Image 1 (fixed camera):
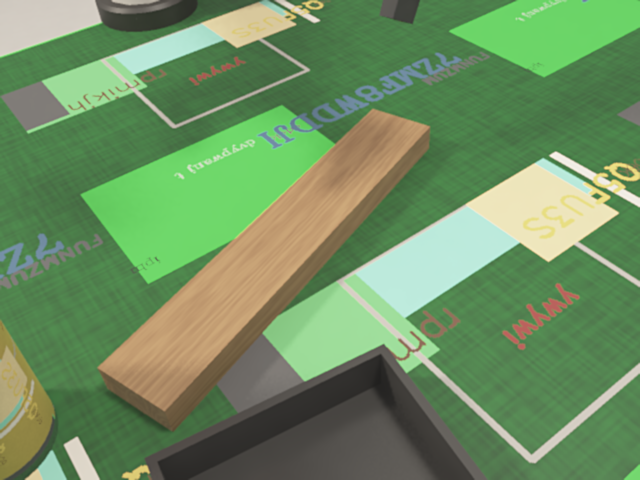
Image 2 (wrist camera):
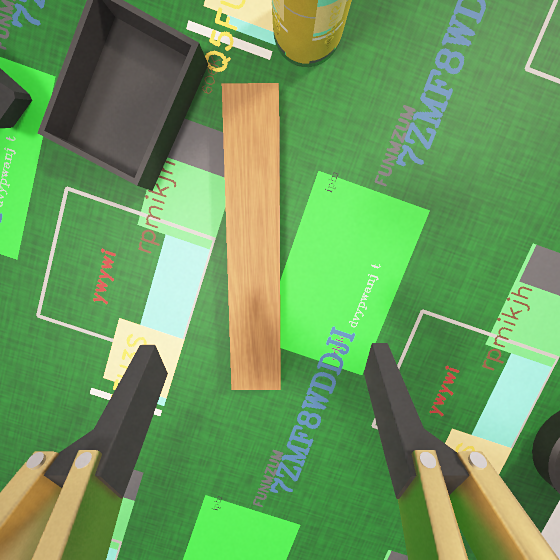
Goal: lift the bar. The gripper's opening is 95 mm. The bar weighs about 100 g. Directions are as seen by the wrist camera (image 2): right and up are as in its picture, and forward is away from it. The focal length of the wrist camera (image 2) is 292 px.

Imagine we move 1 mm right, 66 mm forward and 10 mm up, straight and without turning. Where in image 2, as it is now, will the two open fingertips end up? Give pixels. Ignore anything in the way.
(202, 319) and (339, 318)

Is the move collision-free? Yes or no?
Yes
